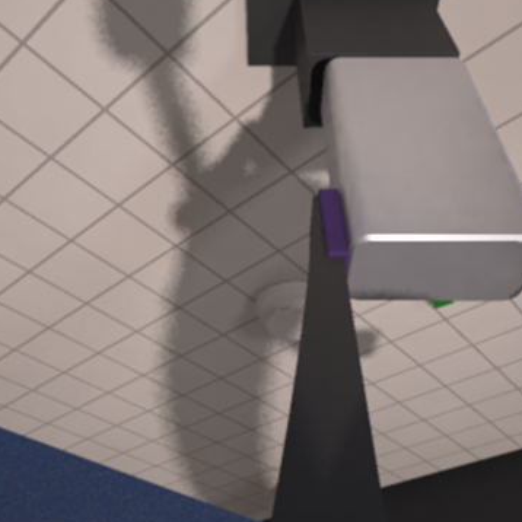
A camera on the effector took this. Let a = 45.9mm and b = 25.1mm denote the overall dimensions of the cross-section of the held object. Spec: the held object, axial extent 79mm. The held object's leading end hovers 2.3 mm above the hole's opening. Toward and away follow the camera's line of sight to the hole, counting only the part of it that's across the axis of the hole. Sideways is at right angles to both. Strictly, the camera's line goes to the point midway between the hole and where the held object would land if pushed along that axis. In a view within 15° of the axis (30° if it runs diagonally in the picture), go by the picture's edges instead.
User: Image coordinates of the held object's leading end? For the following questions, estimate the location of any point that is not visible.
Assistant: (390, 89)
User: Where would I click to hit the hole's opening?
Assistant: (377, 93)
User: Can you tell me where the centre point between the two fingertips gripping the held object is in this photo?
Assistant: (422, 206)
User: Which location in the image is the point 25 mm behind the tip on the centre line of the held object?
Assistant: (403, 135)
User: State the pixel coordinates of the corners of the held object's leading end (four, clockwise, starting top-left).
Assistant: (328, 58), (465, 58), (447, 118), (322, 118)
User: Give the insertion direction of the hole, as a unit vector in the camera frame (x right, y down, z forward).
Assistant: [-0.01, -0.71, 0.70]
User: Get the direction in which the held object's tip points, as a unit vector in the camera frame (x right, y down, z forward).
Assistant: [0.01, -0.74, 0.68]
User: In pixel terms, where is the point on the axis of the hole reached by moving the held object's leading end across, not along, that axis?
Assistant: (378, 96)
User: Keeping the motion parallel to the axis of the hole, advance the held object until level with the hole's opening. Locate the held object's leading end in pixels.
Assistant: (389, 86)
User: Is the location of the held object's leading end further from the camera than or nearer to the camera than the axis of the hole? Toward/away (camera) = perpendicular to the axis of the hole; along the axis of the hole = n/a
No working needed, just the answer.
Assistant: nearer
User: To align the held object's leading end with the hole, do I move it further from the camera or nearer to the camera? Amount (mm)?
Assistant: 0.9 mm further
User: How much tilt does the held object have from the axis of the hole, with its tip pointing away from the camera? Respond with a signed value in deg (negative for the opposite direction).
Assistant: -1
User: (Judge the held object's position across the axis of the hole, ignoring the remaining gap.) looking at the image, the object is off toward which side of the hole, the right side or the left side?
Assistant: the right side
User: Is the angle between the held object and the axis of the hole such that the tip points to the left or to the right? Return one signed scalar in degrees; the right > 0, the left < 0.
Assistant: 1
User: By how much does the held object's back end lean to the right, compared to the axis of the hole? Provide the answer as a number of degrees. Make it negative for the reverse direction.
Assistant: -1
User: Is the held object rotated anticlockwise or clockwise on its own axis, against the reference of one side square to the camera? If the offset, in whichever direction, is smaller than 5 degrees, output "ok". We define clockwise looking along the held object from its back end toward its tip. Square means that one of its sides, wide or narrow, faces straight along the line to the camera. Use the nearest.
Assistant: clockwise
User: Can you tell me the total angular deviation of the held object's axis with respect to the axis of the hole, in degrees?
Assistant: 2
